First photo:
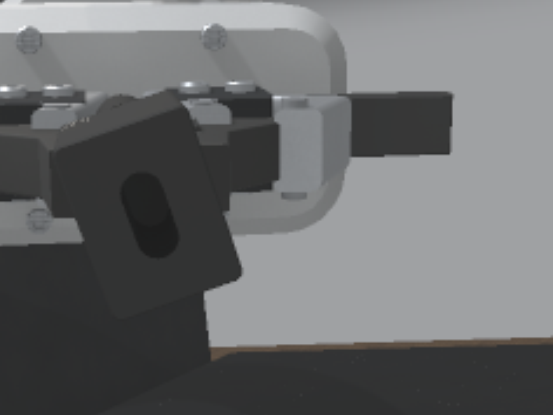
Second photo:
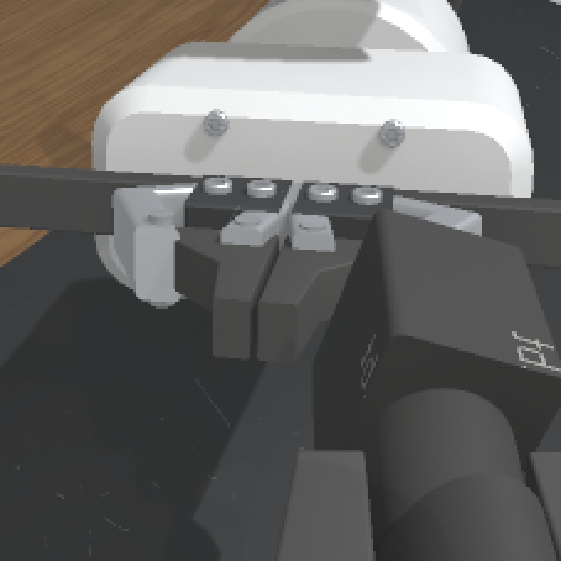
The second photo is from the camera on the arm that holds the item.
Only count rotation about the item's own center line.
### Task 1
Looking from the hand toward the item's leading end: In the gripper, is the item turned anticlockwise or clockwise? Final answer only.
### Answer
Clockwise
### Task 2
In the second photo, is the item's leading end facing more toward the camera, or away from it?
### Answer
Away
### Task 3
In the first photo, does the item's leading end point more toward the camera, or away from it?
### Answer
Toward
